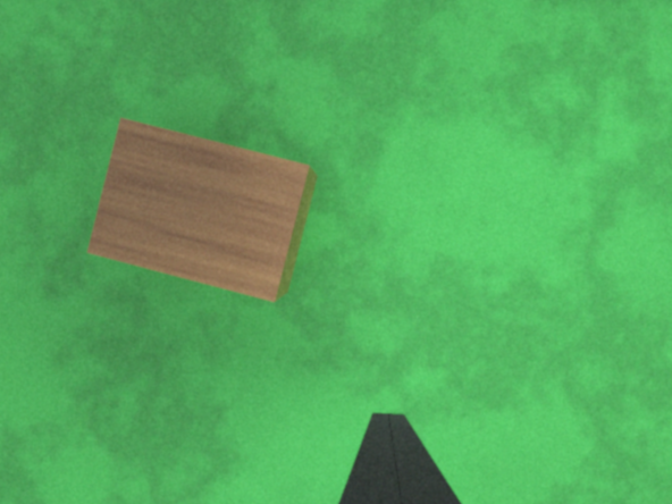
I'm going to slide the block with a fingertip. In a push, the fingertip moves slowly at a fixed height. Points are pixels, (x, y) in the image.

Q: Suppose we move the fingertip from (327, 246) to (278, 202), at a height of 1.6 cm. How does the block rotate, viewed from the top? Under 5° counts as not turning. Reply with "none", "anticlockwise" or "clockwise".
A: anticlockwise
